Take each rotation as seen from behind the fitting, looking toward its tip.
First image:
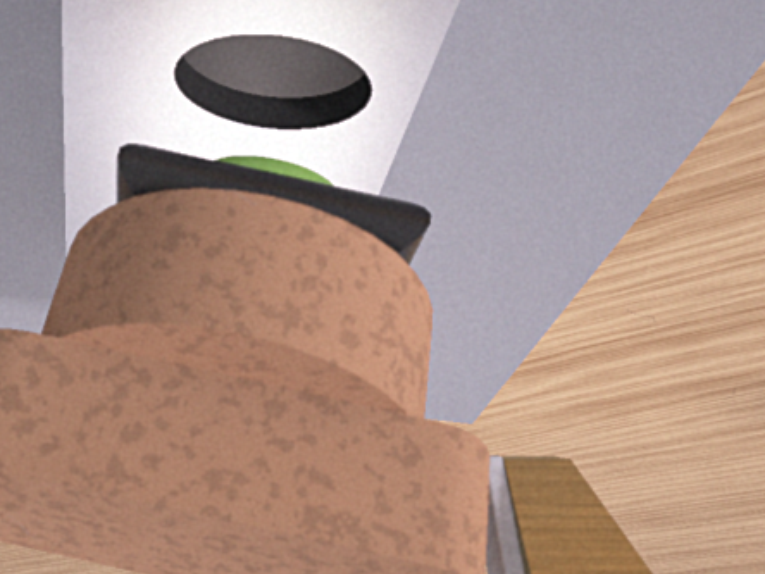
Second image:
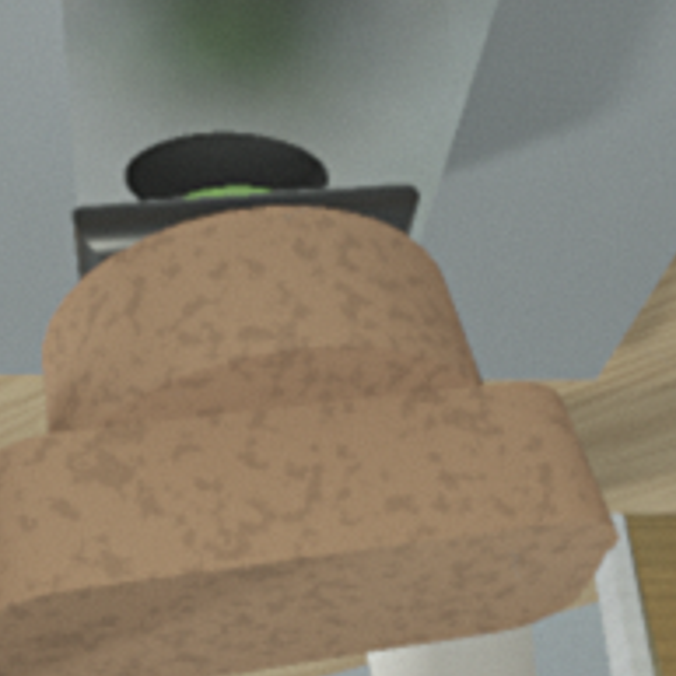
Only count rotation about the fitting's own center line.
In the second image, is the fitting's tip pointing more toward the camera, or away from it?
Away

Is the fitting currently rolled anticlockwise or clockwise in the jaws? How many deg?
Clockwise, 6°
